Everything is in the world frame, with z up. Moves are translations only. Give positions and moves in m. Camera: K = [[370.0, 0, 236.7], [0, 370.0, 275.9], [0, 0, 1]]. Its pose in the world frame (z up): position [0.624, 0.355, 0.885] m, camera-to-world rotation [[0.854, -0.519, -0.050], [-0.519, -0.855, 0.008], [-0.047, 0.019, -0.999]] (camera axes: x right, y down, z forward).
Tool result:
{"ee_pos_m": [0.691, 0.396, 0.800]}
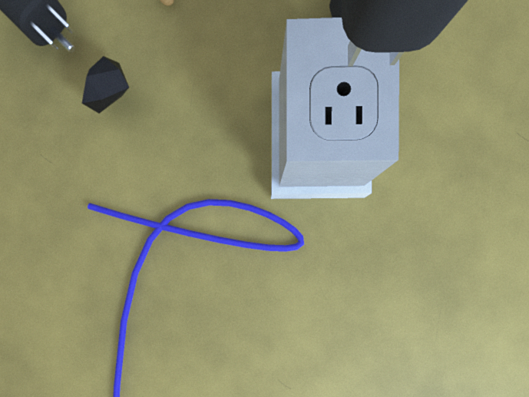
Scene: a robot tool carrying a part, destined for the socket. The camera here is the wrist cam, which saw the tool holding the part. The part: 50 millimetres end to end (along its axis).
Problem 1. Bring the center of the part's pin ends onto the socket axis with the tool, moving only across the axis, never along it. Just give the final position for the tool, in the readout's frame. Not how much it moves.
[0.692, 0.394, 0.800]

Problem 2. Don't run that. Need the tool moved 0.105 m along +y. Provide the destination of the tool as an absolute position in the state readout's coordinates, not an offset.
[0.691, 0.501, 0.800]
